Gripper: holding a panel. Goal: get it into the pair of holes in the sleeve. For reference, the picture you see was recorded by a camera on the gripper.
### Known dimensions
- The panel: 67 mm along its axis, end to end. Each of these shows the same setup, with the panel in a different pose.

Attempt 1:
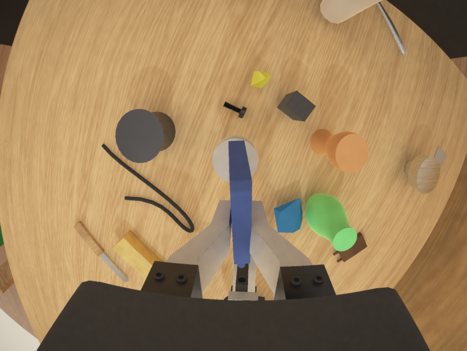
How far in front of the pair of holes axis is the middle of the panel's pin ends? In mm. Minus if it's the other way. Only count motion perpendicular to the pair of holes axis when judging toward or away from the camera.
-3

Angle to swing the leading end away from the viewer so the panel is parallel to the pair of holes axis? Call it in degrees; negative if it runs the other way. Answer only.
-15

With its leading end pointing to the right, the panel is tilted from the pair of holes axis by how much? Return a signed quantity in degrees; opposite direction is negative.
1

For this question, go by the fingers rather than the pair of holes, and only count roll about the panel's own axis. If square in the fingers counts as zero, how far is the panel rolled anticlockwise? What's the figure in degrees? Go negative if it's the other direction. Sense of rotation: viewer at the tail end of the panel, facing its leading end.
4

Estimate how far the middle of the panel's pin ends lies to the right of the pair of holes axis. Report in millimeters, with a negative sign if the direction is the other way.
-2

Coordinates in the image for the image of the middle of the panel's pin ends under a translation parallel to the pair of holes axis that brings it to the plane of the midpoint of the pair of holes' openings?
[239, 261]

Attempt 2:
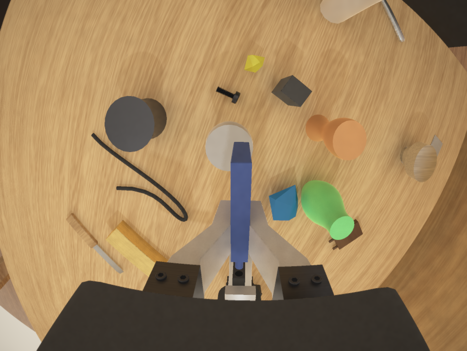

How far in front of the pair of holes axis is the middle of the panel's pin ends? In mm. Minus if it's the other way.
0

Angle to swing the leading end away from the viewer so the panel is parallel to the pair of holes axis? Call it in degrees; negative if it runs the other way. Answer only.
0

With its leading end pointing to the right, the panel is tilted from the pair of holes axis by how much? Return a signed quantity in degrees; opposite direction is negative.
0

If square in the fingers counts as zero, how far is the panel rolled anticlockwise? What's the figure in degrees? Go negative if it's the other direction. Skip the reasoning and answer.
0

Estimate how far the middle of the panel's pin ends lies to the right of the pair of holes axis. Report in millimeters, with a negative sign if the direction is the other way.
0

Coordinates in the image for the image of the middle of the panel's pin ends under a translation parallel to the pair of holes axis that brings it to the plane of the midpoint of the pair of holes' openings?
[239, 257]

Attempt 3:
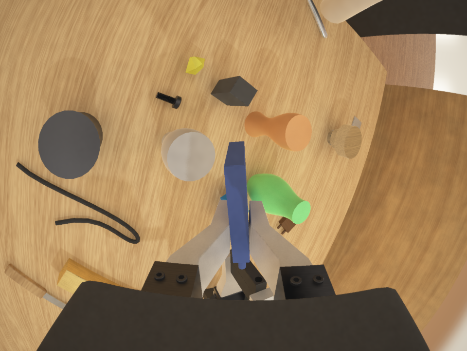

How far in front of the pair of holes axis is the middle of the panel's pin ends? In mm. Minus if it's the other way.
-4

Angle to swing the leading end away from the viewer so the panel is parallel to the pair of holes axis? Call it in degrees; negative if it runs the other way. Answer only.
-2

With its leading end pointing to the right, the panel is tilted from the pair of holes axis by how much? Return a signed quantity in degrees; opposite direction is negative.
3

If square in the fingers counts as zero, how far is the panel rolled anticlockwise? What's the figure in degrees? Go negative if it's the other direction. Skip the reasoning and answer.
0

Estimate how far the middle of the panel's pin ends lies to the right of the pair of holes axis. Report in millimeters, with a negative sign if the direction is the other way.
-3

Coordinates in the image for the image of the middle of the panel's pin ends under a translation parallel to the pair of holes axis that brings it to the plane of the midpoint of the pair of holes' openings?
[242, 259]

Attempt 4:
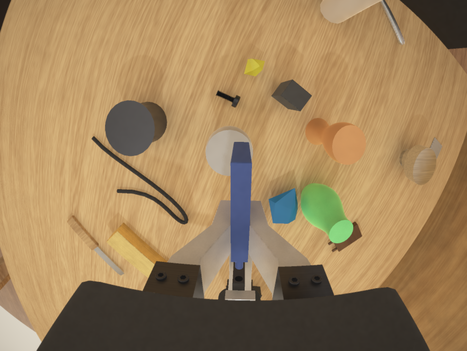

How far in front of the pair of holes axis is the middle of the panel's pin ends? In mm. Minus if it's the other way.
0

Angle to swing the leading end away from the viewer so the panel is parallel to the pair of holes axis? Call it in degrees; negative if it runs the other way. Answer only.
0

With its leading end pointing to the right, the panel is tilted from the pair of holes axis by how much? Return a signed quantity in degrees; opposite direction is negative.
0

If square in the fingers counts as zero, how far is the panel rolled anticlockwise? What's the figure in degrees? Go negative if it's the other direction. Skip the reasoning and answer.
0

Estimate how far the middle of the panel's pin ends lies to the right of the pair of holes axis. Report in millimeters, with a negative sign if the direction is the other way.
0

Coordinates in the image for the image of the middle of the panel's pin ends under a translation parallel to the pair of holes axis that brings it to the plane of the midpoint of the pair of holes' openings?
[239, 262]

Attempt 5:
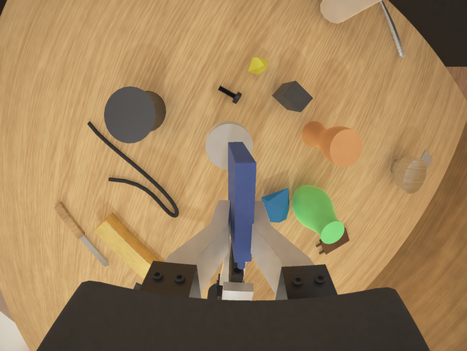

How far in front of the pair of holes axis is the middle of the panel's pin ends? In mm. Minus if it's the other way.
2

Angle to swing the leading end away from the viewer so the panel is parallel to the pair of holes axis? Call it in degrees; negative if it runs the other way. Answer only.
-1

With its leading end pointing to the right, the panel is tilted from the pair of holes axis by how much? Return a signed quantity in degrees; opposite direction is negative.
5

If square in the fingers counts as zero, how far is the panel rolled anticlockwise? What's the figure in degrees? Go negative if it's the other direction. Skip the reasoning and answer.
8

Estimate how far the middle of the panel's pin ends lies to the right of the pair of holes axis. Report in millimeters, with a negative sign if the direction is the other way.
0

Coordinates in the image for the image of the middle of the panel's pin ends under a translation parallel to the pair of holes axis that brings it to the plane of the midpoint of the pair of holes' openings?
[237, 256]

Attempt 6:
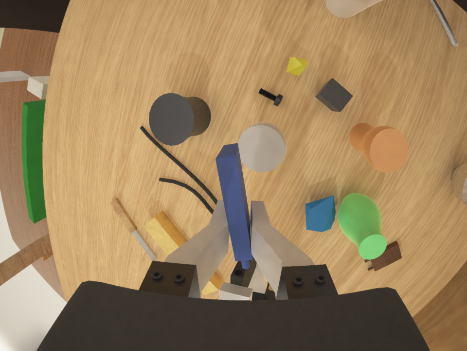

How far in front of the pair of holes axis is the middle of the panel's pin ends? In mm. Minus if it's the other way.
0

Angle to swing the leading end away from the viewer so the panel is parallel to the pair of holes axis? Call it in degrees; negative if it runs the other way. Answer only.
3

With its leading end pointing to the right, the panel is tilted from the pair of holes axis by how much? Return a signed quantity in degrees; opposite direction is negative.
10

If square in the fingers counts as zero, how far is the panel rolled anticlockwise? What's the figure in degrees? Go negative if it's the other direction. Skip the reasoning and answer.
0

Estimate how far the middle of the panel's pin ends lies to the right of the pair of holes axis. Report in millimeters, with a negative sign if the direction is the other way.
0

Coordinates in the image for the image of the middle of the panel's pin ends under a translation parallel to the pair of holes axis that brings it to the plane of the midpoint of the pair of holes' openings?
[245, 257]

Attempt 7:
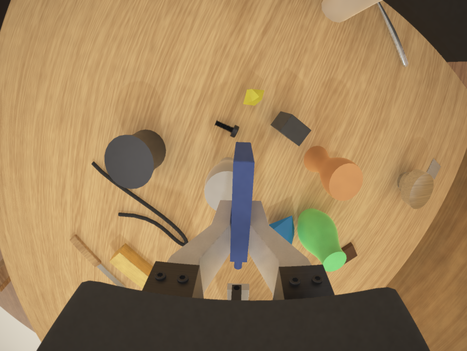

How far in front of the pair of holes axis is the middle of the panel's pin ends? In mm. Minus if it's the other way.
-8

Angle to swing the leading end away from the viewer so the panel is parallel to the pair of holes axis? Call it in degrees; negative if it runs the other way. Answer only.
1

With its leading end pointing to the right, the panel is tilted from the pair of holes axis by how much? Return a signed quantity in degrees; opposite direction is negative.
-1

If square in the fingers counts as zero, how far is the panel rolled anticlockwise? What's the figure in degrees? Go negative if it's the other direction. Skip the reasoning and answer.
0

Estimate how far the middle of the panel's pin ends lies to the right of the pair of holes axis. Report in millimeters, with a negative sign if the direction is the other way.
1

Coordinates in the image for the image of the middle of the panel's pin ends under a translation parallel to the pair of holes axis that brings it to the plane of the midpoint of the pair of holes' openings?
[237, 295]

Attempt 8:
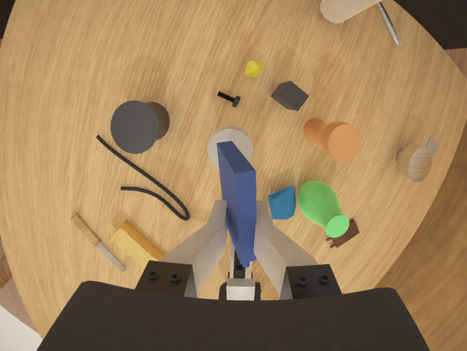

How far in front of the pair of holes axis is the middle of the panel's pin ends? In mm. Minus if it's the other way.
8

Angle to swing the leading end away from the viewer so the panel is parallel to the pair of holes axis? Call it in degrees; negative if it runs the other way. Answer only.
-7

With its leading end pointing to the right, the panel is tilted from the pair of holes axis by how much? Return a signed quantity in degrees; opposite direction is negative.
3

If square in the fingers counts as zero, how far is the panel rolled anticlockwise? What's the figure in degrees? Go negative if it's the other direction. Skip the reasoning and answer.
16

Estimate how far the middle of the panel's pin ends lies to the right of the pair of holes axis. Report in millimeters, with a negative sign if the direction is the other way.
0

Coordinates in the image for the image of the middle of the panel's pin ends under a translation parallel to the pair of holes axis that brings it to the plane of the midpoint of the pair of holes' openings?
[239, 259]
